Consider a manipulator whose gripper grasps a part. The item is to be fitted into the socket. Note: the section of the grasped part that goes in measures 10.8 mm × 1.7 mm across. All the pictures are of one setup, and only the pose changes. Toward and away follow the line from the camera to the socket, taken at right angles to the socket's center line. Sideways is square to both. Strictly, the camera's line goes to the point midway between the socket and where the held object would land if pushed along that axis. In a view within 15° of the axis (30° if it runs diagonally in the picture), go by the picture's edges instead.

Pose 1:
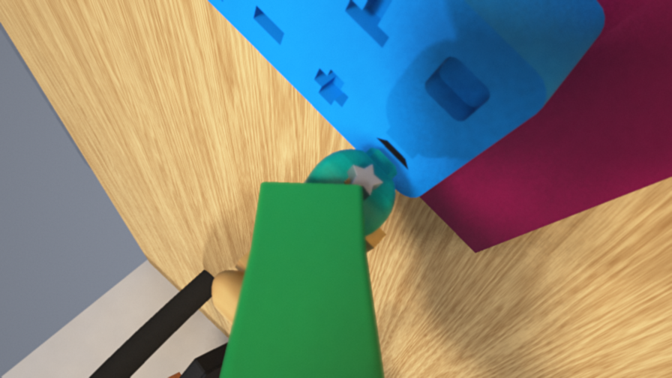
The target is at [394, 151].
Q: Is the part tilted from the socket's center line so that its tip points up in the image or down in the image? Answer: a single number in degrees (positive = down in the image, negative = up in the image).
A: 0
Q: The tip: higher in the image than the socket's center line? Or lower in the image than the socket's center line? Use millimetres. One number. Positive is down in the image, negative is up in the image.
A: -0.2
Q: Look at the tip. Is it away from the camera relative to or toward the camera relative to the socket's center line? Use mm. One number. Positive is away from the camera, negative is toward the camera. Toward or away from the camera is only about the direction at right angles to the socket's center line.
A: 0.0
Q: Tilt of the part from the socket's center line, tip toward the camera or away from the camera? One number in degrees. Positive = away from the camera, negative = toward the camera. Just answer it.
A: 0
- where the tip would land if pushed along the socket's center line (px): [393, 151]
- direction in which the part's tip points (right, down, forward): [0.63, -0.60, 0.49]

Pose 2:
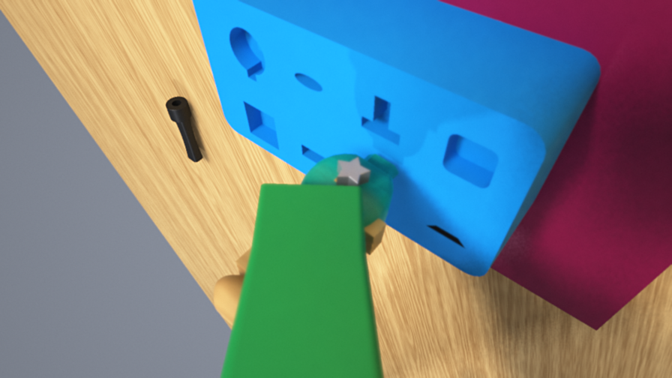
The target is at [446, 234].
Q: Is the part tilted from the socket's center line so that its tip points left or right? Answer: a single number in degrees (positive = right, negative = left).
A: 0
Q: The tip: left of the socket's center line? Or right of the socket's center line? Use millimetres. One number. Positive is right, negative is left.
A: -27.6
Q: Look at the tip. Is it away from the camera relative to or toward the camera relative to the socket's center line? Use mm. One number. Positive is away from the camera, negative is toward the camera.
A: -9.9
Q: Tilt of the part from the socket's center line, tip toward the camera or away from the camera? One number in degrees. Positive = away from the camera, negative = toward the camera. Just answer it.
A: 0
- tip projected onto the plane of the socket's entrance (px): [387, 158]
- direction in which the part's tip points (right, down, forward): [0.63, -0.60, 0.49]

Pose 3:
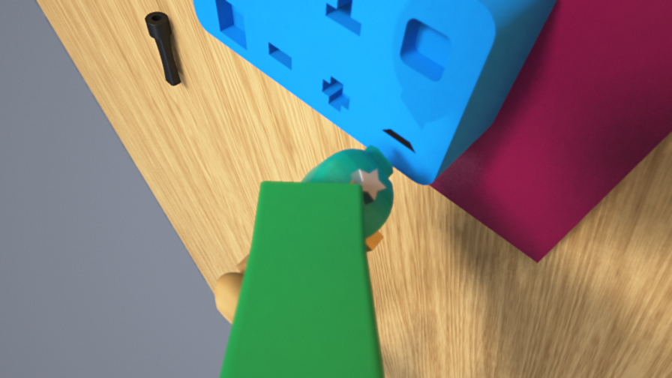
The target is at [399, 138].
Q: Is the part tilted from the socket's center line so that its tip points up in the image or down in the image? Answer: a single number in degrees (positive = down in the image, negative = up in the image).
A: -5
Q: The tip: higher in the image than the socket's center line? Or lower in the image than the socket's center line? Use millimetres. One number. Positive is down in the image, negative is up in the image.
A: 1.3
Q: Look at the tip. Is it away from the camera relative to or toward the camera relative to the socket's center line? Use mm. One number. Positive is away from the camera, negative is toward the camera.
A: -1.9
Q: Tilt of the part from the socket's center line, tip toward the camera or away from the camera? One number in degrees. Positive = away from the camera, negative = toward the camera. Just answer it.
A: 2
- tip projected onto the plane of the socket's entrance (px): [405, 139]
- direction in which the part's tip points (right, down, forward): [0.61, -0.62, 0.49]

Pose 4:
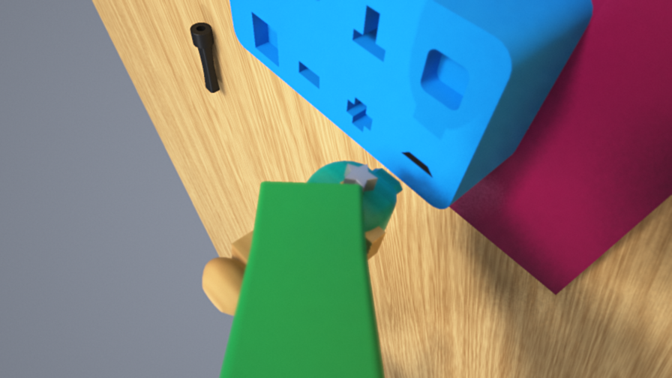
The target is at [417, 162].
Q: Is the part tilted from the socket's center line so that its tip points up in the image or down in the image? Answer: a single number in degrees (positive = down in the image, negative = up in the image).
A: 1
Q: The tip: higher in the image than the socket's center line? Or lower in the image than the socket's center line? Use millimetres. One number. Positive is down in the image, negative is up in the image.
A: -1.2
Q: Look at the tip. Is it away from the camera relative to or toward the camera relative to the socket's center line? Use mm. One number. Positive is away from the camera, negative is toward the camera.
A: -1.7
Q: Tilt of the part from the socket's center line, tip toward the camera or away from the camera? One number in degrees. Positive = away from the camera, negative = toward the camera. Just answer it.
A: 9
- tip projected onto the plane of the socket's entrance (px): [417, 157]
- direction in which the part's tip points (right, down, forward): [0.70, -0.45, 0.56]

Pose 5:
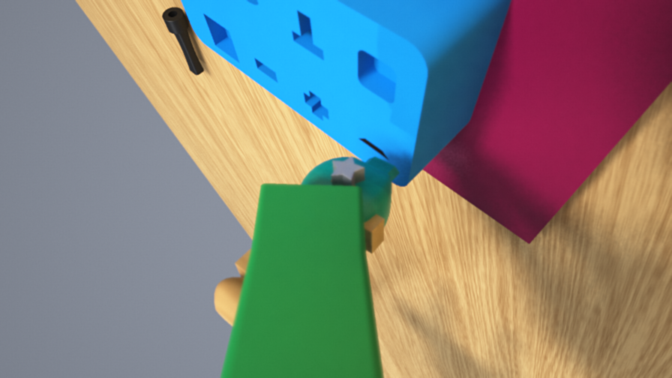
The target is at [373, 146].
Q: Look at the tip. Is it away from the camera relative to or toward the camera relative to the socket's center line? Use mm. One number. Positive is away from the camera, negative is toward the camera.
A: -13.7
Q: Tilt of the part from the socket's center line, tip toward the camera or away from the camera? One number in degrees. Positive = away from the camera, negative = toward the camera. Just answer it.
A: 10
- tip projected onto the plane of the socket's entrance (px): [401, 146]
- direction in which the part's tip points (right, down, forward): [0.63, -0.60, 0.49]

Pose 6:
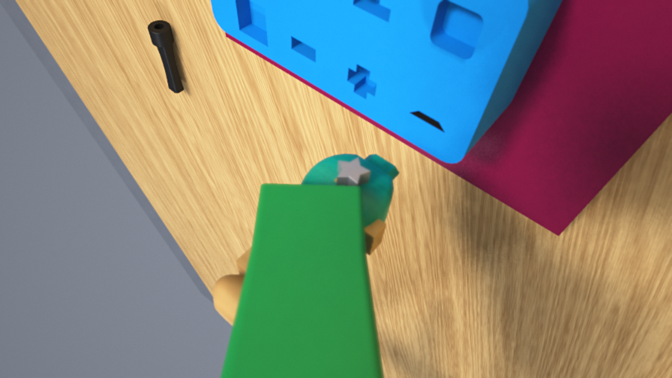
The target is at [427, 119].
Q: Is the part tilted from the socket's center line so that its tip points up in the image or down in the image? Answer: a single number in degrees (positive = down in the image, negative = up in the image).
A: 0
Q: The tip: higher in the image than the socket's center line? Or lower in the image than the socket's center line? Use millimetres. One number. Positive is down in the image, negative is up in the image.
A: 0.0
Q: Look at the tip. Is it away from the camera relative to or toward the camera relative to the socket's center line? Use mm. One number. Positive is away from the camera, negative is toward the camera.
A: 0.0
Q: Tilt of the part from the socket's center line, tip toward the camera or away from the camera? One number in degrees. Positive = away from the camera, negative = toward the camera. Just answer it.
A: 0
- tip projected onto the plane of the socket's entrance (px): [427, 119]
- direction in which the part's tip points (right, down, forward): [0.63, -0.60, 0.49]
